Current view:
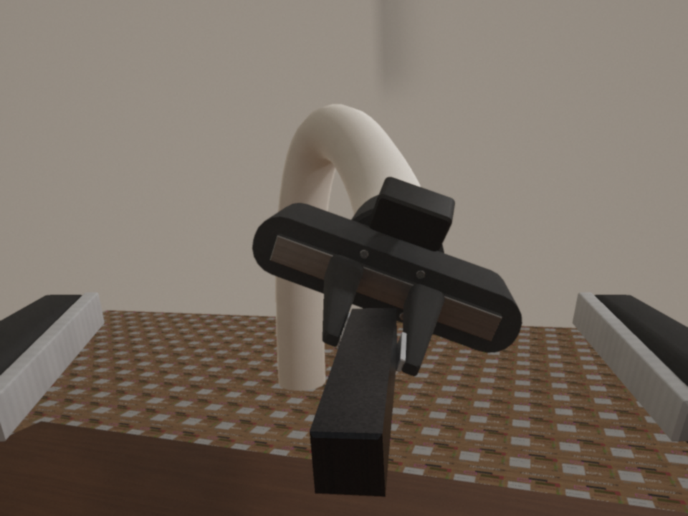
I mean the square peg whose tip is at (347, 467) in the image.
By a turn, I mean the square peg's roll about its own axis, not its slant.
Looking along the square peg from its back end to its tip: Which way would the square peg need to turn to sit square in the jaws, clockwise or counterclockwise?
counterclockwise
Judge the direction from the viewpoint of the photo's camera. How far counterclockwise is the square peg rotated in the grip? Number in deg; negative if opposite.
22
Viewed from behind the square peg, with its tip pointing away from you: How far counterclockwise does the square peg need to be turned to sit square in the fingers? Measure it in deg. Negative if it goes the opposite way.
22
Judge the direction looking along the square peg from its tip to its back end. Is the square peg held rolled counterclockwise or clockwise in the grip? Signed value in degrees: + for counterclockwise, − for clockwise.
22
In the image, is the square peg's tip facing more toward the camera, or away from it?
toward
